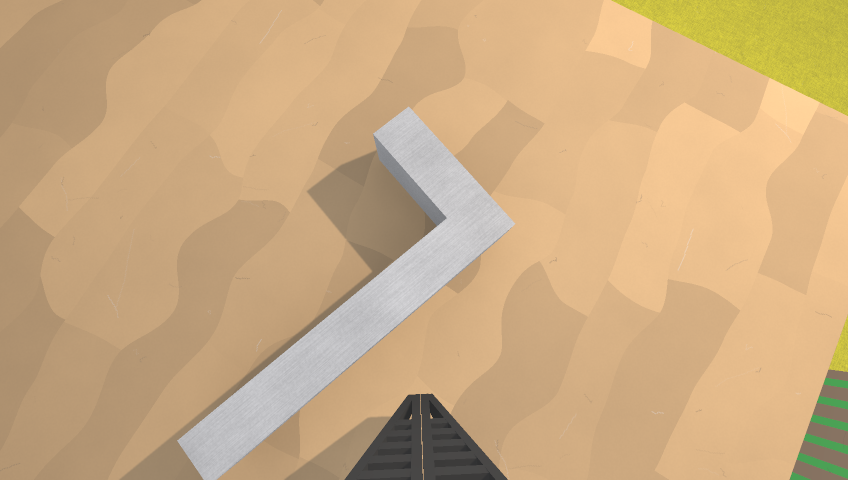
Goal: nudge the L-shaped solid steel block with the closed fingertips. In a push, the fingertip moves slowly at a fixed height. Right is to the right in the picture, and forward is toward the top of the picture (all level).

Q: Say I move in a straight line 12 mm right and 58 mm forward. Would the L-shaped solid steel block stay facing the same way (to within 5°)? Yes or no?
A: No

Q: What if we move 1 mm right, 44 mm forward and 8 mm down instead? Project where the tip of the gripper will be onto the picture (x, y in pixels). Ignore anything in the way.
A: (422, 284)
